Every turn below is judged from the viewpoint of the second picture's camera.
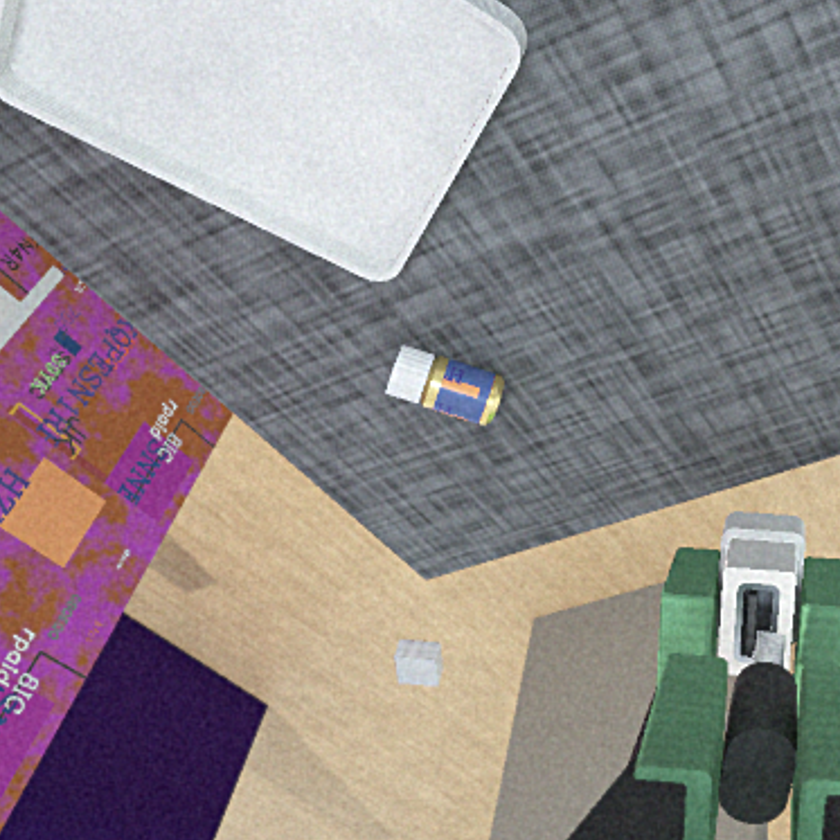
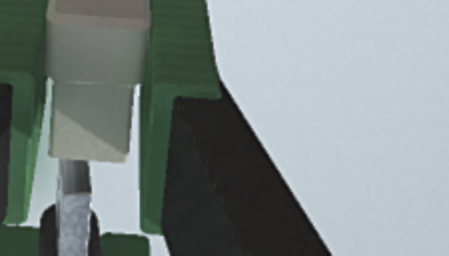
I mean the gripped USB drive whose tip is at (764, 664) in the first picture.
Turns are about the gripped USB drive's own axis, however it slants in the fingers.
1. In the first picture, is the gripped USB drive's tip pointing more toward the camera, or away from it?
Away
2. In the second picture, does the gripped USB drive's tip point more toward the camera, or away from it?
Toward
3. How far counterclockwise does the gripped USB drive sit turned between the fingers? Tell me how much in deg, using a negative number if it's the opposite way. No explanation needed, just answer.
7
